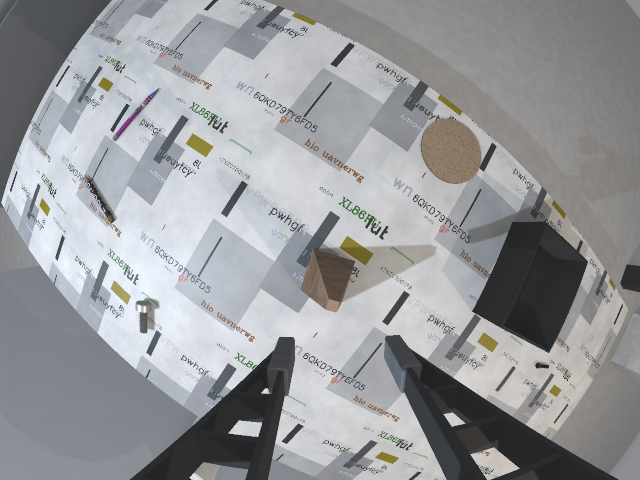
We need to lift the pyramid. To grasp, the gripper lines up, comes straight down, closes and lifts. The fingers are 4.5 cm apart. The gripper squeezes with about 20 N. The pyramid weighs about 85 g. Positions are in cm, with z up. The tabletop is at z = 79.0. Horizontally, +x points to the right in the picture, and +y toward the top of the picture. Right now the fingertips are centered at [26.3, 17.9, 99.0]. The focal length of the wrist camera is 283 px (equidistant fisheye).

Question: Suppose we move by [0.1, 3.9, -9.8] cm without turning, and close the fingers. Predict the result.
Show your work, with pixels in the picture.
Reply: Open fingertips: [305, 253] and [360, 253]
Their height above the table: 10.2 cm
Way in: clear.
Between the pads: nothing. They close 1.9 cm to the side of it.
Answer: The fingers miss it, and close on air.

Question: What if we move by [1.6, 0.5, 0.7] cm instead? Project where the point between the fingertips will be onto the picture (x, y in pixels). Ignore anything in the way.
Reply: [374, 344]

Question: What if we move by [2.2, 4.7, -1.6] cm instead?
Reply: [379, 251]
